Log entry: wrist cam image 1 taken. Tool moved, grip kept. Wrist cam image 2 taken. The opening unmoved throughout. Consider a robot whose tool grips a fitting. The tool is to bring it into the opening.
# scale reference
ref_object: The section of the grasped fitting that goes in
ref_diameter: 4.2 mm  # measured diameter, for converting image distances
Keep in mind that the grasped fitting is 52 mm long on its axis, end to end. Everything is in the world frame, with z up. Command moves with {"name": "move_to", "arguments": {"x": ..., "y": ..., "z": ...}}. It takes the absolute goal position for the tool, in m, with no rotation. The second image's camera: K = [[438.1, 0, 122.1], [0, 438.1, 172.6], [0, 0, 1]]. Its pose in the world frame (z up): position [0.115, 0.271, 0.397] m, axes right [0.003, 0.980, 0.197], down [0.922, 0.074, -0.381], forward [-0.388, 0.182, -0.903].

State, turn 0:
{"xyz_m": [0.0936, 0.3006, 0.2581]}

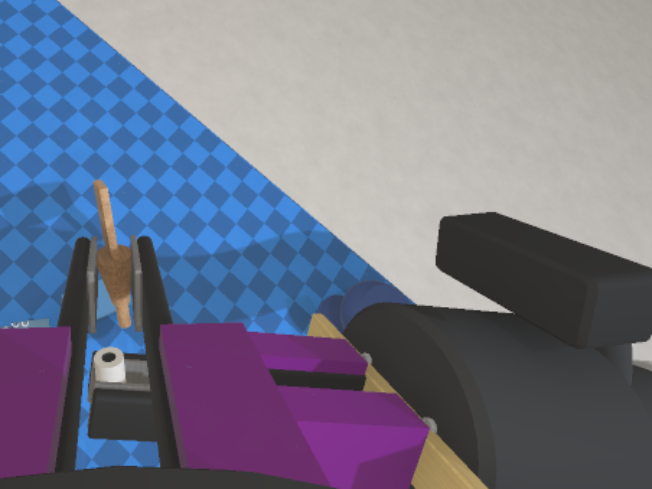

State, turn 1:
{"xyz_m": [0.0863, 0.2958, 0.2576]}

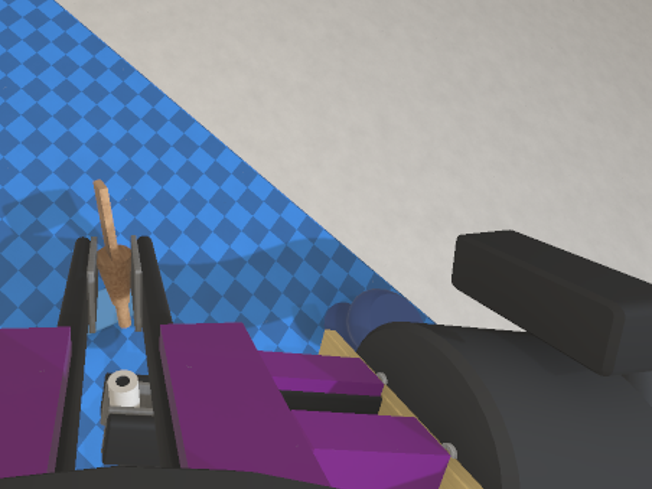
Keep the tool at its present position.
{"name": "move_to", "arguments": {"x": 0.0863, "y": 0.2958, "z": 0.2576}}
